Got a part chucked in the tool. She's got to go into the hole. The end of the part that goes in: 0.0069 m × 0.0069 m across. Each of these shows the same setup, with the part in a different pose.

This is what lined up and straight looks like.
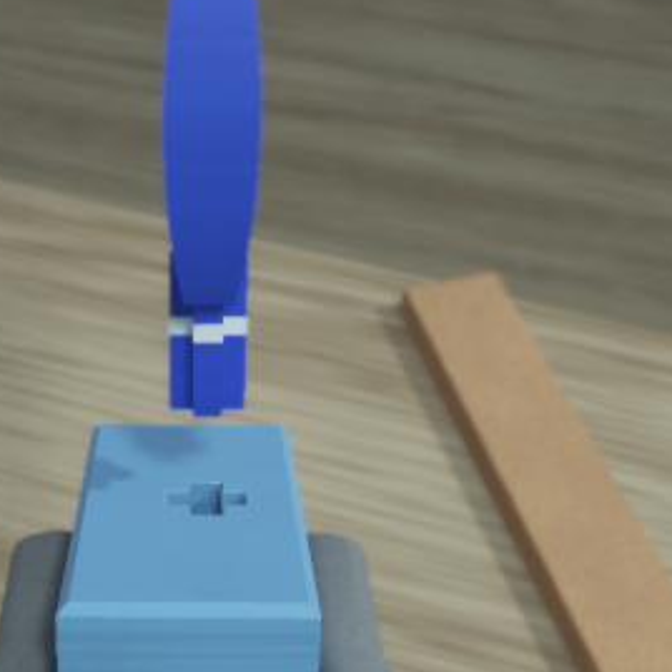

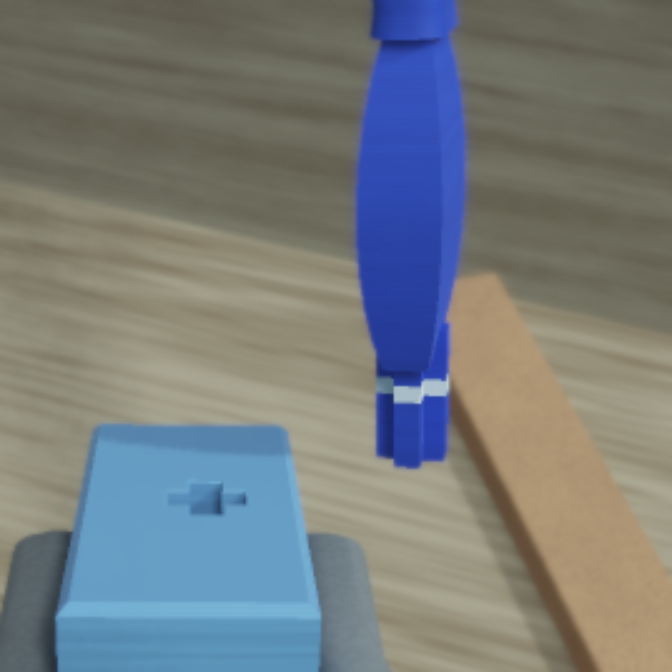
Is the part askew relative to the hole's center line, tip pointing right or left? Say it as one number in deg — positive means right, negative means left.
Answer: 3.8

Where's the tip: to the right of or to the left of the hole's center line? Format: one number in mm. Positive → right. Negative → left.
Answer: 20

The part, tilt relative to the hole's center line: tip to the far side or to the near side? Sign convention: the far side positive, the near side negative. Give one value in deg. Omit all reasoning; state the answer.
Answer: 1.7

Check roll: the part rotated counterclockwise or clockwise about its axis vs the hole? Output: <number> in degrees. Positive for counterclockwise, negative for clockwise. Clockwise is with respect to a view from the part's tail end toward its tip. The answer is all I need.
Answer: -17.2
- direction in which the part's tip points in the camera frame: [0.06, 0.92, 0.40]
